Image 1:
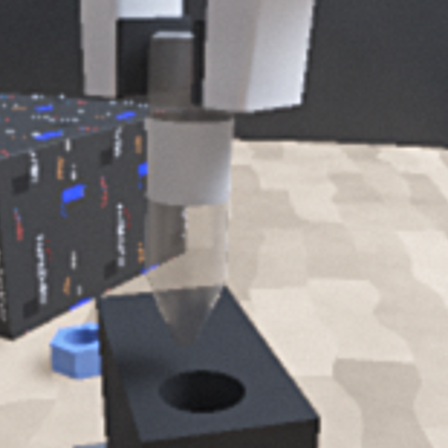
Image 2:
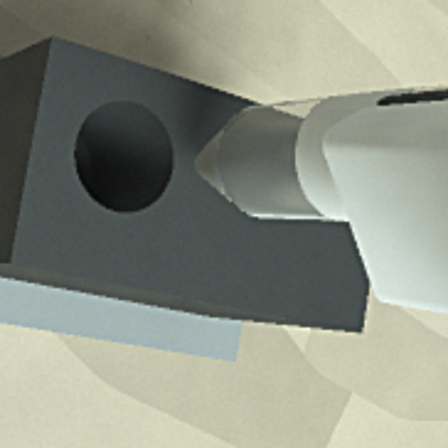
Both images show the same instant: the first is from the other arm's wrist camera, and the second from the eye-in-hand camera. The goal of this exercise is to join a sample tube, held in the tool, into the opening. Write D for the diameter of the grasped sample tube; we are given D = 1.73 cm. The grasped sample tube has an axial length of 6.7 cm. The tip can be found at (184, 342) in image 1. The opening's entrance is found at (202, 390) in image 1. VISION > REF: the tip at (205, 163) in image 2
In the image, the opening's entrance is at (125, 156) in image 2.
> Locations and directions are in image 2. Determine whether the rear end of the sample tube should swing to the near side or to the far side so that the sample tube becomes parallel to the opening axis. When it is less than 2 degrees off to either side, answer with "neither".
neither

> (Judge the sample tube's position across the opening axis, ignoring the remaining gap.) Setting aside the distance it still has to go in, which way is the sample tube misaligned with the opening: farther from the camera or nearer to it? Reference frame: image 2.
Farther
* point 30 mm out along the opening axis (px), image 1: (202, 258)
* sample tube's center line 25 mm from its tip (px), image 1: (187, 234)
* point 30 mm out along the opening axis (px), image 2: (230, 139)
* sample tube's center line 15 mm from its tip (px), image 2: (261, 161)
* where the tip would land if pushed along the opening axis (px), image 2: (185, 166)
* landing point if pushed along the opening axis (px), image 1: (185, 366)

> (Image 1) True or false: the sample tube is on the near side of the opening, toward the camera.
False

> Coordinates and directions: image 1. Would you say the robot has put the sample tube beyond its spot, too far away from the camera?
Yes

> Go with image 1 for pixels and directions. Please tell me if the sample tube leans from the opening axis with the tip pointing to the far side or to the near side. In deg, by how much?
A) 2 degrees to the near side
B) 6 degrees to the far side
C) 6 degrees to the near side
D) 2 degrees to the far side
A
